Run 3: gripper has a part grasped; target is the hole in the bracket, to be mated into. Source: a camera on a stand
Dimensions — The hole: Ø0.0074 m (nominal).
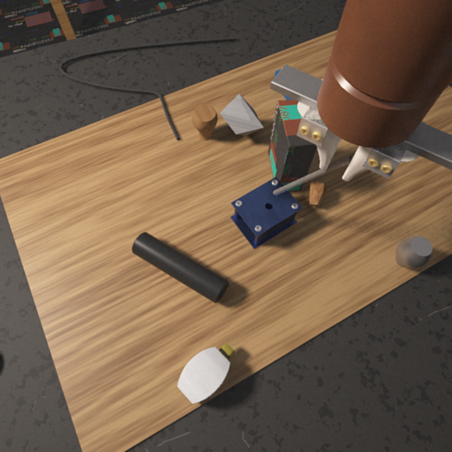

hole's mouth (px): (268, 206)
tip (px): (275, 192)
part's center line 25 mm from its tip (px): (291, 185)
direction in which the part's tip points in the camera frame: [-0.43, 0.17, 0.89]
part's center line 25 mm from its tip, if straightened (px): (279, 177)
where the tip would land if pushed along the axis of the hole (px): (272, 202)
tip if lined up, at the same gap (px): (271, 196)
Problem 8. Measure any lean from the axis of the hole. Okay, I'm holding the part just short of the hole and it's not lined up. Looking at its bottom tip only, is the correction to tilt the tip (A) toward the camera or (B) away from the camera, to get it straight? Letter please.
A
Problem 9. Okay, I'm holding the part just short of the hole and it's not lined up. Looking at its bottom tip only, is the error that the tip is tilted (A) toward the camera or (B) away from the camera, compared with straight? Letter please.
B
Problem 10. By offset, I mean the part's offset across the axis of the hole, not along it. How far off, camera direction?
4 mm too far from the camera.
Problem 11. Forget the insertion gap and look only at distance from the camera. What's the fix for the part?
Move it toward the camera.
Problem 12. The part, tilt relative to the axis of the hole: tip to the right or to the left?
left
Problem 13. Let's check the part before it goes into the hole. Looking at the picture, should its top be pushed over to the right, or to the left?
Left
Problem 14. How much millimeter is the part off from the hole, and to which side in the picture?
3 mm to the right
